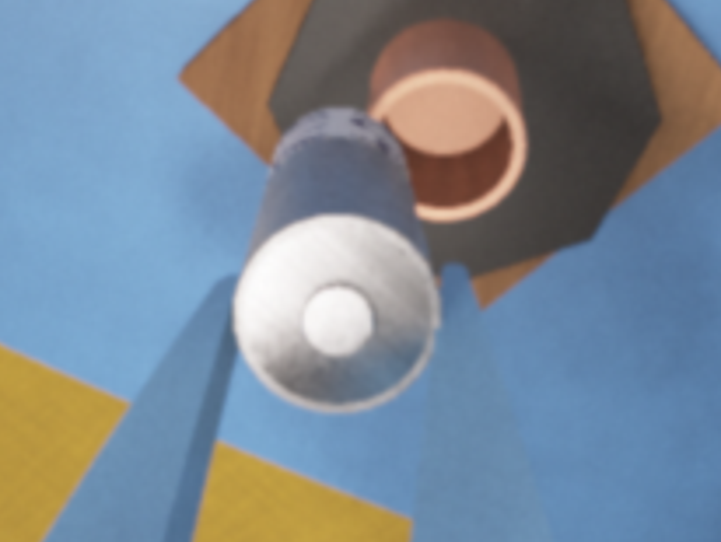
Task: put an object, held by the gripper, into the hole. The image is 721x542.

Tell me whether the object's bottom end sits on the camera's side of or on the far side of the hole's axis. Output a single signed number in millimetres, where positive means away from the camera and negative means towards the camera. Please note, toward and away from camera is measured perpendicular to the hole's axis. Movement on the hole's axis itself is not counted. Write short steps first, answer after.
Tip at [338, 173], hole at [444, 147]
Gap along the axis ≈ 2.4 mm
Pushed straight in, it lands at [339, 167]
Its miss has a component of 29.9 px away from the camera
Scale that way ≈ 5.82 px/mm
Offset = 29.9 / 5.82 = 5.1 mm
Final answer: 5.1
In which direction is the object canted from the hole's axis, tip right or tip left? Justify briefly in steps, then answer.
Tip at [338, 173]
50 mm back along its center line: [337, 262]
If it were straight, that would be at [307, 348]
The difference has a component of 25.0 px right
At about 8.46 px/mm, that's 25.0 / 8.46 = 3.0 mm
Its rear end leans asin(3.0 / 50) = 3° that way, so its tip points left
Final answer: Left
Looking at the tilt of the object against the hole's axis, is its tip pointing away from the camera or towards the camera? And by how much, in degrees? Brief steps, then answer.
If it were straight, the object would be seen about 25° from end-on
It's seen about 12° from end-on
Its rear end leans 25 - 12 = 13° towards the camera, so its tip points away from the camera
Final answer: Away, 13°
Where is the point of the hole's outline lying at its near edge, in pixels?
[452, 82]
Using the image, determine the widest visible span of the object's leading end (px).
134 px
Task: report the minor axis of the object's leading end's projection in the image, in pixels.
130 px
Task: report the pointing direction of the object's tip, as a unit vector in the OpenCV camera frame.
[-0.20, -0.31, 0.93]
